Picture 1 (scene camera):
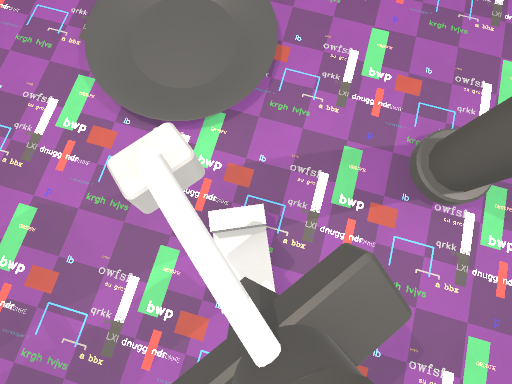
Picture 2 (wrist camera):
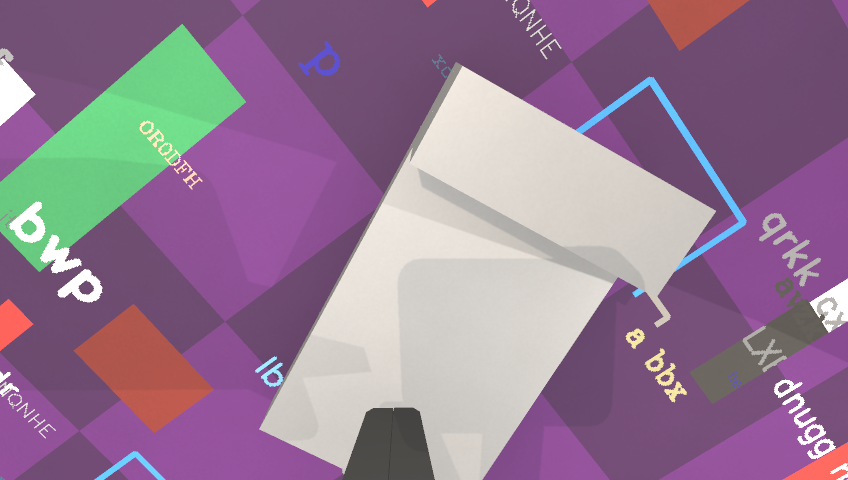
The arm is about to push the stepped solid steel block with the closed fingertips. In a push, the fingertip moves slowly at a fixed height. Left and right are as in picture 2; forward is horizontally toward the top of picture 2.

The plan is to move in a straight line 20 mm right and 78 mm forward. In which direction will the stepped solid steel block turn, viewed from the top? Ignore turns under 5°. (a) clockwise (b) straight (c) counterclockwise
a

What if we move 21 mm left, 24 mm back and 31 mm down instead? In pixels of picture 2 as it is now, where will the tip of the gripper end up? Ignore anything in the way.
[327, 431]
